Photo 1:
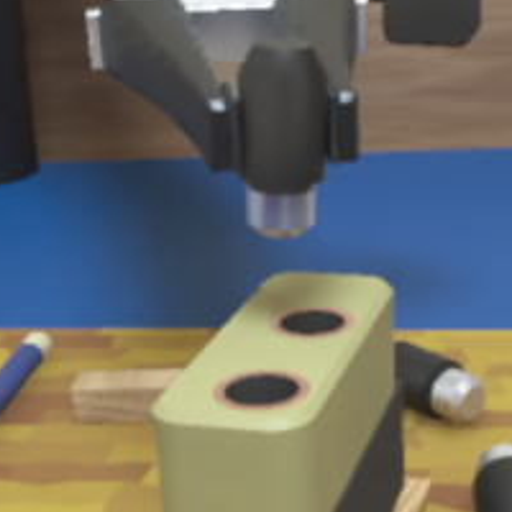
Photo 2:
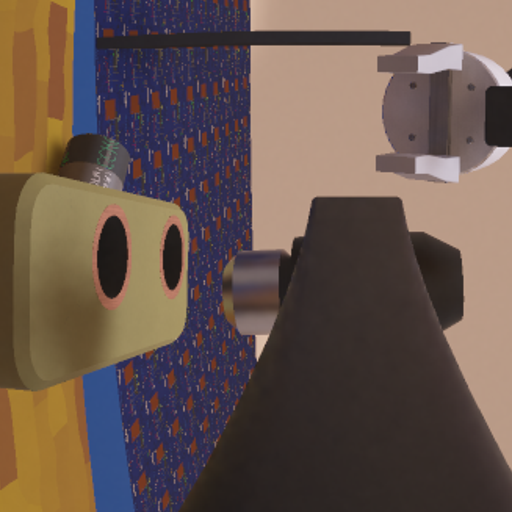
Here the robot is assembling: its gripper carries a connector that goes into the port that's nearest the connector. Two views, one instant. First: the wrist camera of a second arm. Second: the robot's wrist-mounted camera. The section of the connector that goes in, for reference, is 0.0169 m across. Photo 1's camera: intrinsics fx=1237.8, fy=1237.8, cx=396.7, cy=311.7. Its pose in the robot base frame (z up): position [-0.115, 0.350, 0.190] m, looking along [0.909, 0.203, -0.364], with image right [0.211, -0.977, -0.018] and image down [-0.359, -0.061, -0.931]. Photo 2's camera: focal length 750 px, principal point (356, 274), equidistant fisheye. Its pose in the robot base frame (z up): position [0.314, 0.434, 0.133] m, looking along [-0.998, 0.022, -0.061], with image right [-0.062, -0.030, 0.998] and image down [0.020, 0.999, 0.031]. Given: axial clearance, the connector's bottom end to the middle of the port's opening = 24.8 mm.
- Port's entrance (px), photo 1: (312, 322)
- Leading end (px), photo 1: (280, 229)
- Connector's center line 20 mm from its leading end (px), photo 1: (281, 151)
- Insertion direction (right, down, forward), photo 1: [0.02, 0.93, 0.36]
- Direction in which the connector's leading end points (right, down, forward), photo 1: [-0.05, 0.92, 0.39]
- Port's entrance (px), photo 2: (113, 257)
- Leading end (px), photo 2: (229, 293)
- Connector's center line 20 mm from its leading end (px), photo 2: (328, 289)
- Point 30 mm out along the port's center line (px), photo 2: (253, 261)
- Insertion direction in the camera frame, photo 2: [-1.00, -0.03, 0.06]
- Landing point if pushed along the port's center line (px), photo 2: (114, 289)
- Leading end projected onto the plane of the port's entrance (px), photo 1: (285, 322)
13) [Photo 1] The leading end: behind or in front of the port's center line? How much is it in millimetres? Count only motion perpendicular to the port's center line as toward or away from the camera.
1.0 mm behind
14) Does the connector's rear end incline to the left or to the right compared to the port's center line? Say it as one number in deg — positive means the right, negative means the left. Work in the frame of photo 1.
+4
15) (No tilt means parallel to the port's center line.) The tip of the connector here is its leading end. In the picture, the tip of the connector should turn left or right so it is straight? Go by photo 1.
right
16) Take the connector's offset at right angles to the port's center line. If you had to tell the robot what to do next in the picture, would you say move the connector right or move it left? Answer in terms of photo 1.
I'd say move it right.
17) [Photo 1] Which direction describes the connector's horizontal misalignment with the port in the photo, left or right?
Left
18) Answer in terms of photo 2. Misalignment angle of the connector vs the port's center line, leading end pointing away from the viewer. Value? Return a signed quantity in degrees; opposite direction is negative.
-1
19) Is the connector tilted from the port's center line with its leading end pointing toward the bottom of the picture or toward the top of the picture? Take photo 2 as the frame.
Down
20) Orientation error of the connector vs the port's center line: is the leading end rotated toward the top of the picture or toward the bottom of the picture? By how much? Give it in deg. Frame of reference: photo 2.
4° down
